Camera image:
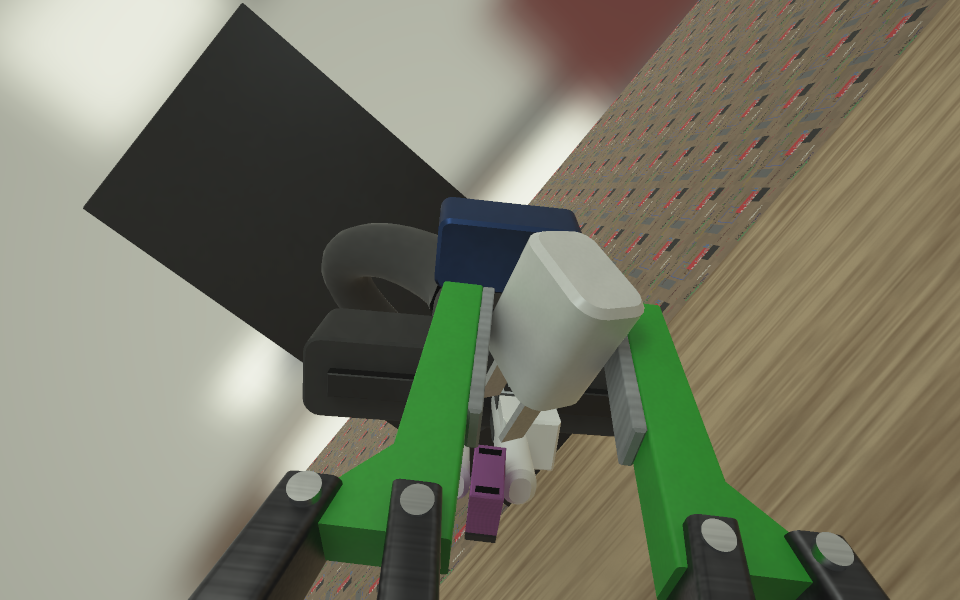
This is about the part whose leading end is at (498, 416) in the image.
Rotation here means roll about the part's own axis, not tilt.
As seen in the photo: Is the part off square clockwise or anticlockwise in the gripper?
anticlockwise
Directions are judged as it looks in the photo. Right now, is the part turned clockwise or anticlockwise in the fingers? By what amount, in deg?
anticlockwise, 31 degrees
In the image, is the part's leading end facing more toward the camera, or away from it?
away
